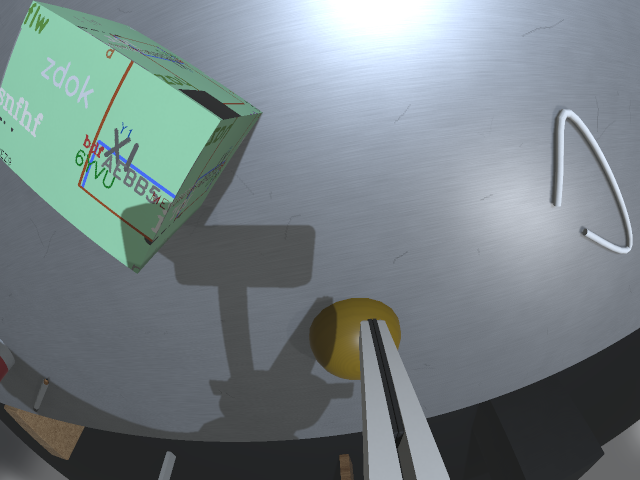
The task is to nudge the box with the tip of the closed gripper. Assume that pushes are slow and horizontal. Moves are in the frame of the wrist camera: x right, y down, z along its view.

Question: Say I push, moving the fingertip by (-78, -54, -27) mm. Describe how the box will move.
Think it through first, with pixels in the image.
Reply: The push goes from (370, 327) to (113, 156).
In the image, it goes mostly left.
The center of mass is at (122, 118). Projected to the push's height, it's at (76, 127).
The push's line passes through the center of mass.
Pushing left, through the center of mass, slides it with almost no turn.
Answer: It slides along with almost no turn.
